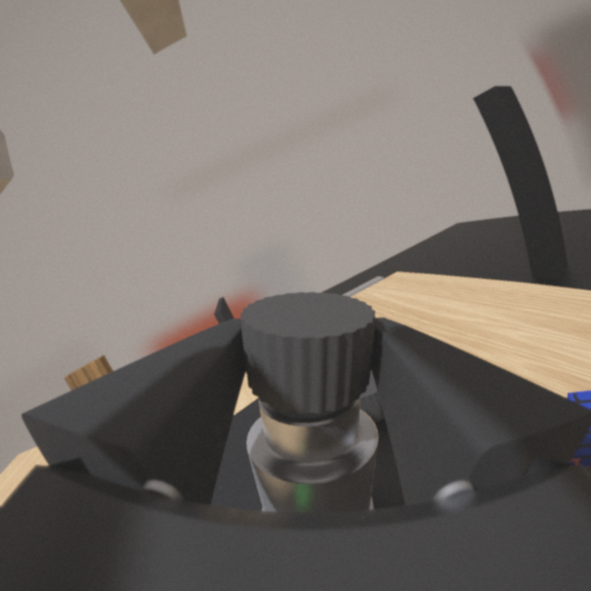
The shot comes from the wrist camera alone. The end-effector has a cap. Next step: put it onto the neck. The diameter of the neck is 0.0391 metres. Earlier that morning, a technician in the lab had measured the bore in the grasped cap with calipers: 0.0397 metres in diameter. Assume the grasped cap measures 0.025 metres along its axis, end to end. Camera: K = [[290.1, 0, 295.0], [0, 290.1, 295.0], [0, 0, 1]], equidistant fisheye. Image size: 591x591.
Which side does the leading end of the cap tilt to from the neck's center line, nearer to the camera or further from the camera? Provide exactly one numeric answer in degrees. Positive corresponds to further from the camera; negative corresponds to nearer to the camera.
+3
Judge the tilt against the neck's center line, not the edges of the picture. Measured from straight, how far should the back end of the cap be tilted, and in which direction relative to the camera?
3°, away from the camera
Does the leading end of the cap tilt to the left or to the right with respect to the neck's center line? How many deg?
Left, 4°
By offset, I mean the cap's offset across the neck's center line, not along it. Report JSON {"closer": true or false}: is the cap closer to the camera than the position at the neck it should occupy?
{"closer": true}
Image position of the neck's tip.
(308, 392)
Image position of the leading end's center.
(308, 375)
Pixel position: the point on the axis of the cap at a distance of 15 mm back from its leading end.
(308, 337)
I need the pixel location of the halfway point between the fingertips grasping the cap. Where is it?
(308, 335)
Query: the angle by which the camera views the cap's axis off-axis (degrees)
58°
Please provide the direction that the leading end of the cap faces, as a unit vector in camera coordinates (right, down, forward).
[0.02, 0.96, 0.28]
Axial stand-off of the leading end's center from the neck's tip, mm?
10 mm
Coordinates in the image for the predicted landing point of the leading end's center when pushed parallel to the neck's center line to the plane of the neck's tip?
(310, 397)
